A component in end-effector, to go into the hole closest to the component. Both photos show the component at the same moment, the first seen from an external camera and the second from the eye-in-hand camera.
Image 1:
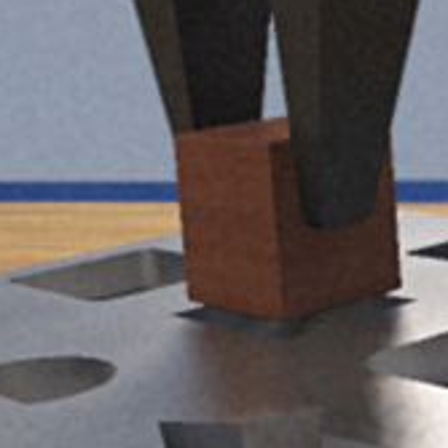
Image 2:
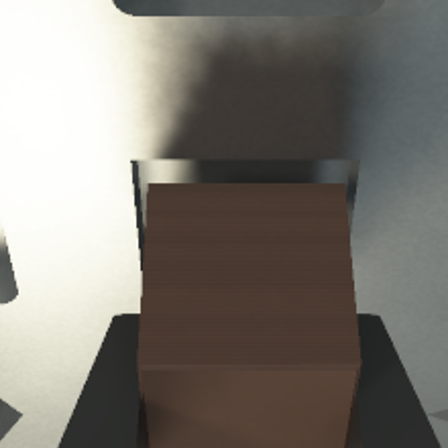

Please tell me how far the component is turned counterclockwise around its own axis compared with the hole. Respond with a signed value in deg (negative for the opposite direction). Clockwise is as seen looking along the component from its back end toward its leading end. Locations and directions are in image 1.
0

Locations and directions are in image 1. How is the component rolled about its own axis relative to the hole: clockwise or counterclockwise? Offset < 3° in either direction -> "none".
none

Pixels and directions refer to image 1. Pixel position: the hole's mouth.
[293, 307]

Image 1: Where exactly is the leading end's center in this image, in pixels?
[294, 296]

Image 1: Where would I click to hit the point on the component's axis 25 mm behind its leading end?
[281, 140]

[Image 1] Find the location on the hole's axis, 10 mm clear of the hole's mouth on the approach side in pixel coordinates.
[288, 245]

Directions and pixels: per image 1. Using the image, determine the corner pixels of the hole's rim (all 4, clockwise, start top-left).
[168, 314], [304, 279], [419, 300], [280, 341]

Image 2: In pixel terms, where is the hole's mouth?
[244, 233]

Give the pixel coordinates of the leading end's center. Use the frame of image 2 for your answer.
[244, 242]

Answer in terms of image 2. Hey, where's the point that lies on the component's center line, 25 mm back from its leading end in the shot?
[247, 409]

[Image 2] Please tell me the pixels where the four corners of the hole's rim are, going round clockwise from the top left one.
[130, 160], [360, 160], [342, 296], [143, 296]

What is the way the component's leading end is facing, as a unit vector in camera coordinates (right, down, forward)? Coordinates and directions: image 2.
[0.00, -0.77, 0.64]

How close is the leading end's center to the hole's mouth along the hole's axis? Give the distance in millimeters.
1.8 mm

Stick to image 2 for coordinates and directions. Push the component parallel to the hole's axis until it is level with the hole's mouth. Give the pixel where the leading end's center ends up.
[244, 231]

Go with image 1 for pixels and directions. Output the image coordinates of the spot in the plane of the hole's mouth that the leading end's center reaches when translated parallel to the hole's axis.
[295, 307]
